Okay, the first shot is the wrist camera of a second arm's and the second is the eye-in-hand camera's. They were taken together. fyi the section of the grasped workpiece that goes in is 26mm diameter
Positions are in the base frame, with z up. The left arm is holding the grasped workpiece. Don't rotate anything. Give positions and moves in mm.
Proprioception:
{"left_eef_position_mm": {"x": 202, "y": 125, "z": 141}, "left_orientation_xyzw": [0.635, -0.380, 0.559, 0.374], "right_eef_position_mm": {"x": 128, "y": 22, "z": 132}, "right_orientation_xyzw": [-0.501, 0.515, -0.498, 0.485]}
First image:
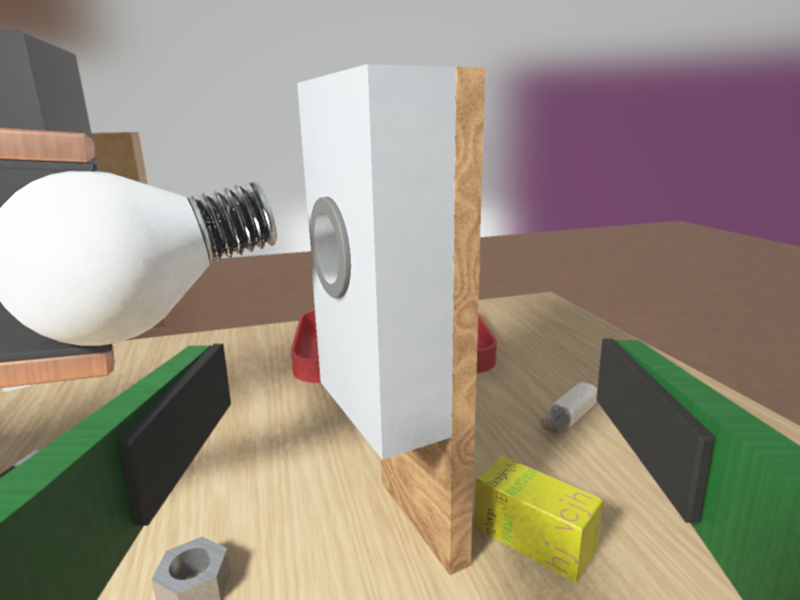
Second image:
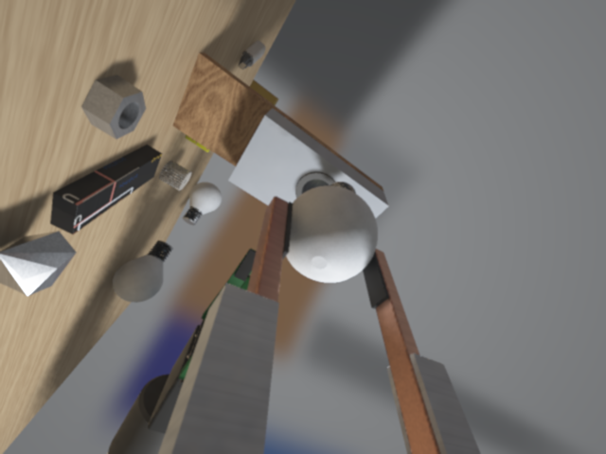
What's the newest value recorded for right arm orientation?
[-0.501, 0.515, -0.498, 0.485]
